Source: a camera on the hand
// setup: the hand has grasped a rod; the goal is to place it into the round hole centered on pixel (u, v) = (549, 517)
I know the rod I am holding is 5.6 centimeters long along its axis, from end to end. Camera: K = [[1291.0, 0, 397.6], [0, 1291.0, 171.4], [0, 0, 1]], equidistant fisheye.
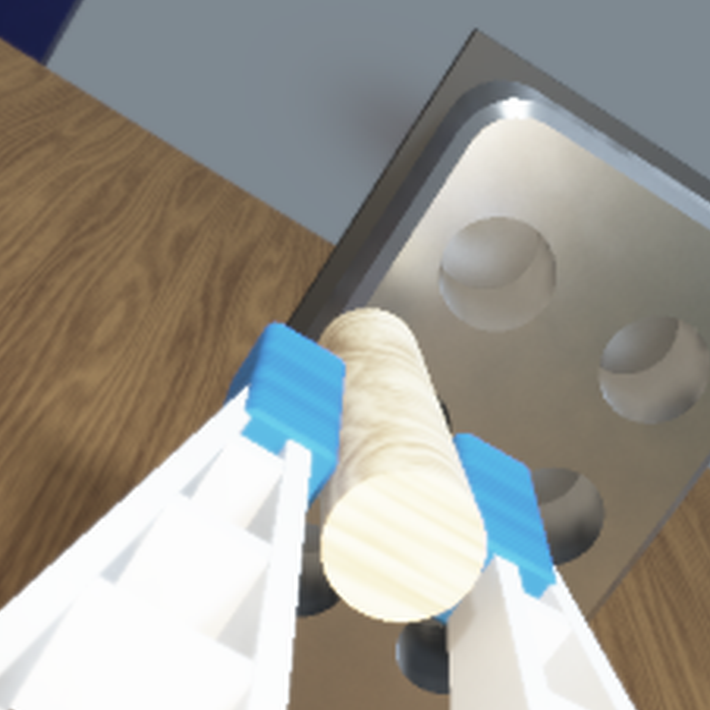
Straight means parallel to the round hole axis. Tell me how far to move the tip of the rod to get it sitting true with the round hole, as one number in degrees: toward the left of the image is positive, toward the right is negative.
-4°
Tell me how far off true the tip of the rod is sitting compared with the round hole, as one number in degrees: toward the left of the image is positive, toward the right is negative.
4°
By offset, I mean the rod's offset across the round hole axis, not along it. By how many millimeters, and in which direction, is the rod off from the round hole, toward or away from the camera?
29 mm toward the camera
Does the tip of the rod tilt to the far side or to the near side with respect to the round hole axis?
far side
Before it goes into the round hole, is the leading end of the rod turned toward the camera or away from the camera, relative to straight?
away
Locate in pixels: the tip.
[367, 359]
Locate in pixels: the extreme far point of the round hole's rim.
[555, 565]
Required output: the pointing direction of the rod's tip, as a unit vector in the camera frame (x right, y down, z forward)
[-0.07, -0.10, 0.99]
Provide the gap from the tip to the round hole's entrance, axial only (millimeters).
10
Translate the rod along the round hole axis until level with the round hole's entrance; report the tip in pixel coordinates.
[368, 332]
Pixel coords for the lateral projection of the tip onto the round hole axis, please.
[559, 554]
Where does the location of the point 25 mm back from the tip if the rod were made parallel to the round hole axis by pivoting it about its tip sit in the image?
[363, 443]
